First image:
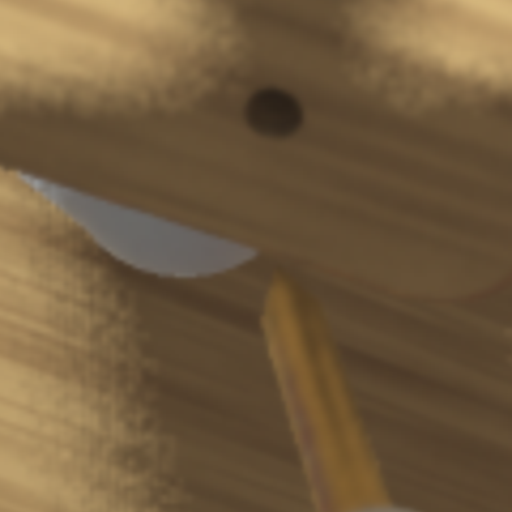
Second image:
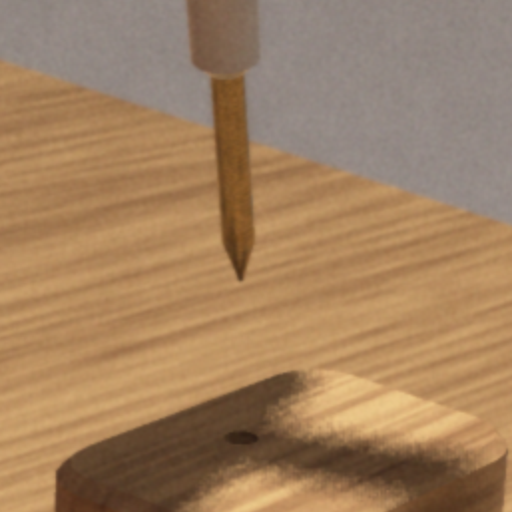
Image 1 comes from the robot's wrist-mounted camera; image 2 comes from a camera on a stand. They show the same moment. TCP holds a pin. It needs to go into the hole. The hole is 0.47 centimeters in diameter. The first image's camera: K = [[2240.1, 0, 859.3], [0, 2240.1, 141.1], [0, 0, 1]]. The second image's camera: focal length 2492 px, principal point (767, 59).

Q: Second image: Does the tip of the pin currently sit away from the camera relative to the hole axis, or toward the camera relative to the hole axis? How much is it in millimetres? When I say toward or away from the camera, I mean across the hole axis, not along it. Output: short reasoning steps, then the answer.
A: The second image: tip at (241, 280), hole at (240, 437)
The first image: tip at (278, 270), hole at (273, 113)
Let g be the gap along the axis, d the offset away from the second image's camera, and s the offset to the right in the second image
s ≈ -1.1 mm
In the second image it looks 20.6 mm out along the axis: 0.92 g + 0.38 d = 20.6
In the first image it looks 3.4 mm across the axis (right is positive): -0.8 d - 0.6 s = 3.4
Solving: g = 23.8 mm, d = -3.4 mm
Final answer: toward, 3.4 mm
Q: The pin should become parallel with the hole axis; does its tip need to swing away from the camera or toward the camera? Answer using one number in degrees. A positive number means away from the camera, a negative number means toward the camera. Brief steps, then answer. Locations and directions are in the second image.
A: If it were straight, the pin would be seen about 71° from end-on
It's seen about 55° from end-on
Its back end leans 71 - 55 = 16° toward the camera, so its tip points away from the camera
Final answer: -16
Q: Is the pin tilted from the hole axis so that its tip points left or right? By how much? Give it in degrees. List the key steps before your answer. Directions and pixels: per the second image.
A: Tip at (241, 280)
30 mm back along its center line: (228, 85)
If it were straight, that would be at (252, 60)
The difference has a component of 22.9 px left
At about 7.98 px/mm, that's 22.9 / 7.98 = 2.9 mm
Its back end leans asin(2.9 / 30) = 6° that way, so its tip points right
Final answer: right, 6°
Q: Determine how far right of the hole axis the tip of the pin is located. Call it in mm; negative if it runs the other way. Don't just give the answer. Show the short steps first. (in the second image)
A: Tip at (241, 280), hole at (240, 437)
Gap along the axis ≈ 23.7 mm
Pushed straight in, it lands at (232, 447)
Its miss has a component of 7.9 px left
Scale that way ≈ 7.55 px/mm
Offset = 7.9 / 7.55 = 1.0 mm
Final answer: -1.0
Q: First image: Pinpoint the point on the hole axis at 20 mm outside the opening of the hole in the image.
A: (235, 244)
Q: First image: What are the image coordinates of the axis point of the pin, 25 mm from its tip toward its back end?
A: (344, 476)
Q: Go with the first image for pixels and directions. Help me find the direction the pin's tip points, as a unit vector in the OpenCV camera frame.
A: [-0.37, -0.47, 0.80]
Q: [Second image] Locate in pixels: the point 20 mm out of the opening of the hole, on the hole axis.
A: (248, 298)
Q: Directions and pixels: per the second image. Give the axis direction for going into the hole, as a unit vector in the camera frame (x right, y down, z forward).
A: [-0.10, 0.97, 0.23]
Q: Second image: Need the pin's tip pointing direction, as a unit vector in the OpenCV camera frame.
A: [-0.05, 0.87, 0.50]
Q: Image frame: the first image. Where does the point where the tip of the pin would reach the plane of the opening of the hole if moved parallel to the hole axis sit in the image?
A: (318, 112)
